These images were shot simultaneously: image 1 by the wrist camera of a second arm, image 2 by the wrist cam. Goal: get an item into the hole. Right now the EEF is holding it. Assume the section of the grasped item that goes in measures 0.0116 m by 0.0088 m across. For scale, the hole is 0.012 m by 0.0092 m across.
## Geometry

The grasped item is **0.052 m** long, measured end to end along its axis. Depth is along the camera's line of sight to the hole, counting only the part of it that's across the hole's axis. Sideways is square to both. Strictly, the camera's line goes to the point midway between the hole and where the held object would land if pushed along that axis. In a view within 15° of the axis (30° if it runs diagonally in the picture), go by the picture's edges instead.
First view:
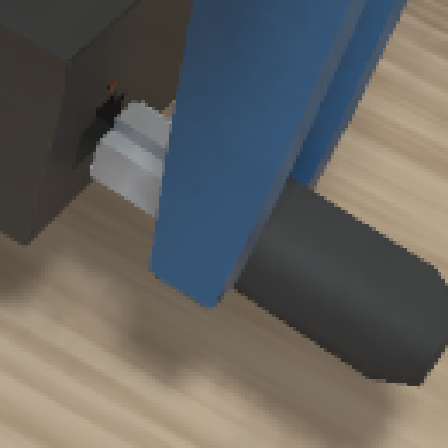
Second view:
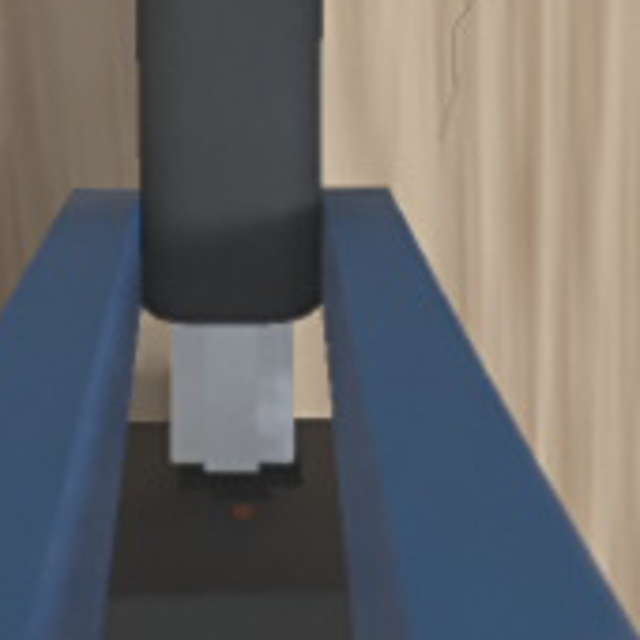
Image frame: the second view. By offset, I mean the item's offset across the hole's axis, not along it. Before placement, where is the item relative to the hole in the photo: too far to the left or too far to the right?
It's too far to the left.
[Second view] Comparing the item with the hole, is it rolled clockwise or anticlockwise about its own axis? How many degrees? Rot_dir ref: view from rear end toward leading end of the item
2° clockwise
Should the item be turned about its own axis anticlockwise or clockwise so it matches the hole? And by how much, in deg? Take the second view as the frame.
2° anticlockwise
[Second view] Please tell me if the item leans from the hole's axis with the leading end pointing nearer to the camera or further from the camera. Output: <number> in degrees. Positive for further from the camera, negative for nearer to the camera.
-3
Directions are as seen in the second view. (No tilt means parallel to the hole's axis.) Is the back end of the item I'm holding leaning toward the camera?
No.
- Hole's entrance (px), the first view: (99, 130)
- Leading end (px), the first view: (114, 136)
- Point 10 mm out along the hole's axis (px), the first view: (158, 165)
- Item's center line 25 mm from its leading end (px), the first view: (264, 233)
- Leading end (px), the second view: (232, 449)
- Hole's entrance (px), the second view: (239, 470)
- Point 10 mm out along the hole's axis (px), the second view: (239, 376)
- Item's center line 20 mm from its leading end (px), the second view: (231, 253)
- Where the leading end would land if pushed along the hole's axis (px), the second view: (232, 469)
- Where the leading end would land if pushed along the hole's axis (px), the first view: (101, 129)
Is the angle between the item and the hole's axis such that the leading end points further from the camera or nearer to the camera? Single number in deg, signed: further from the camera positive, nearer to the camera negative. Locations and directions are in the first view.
-2
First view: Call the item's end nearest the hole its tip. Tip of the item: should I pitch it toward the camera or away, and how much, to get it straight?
Away, 2°
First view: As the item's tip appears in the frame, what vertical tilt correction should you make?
Tip tilted down
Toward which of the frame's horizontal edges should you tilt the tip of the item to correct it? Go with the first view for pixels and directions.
Toward the bottom edge
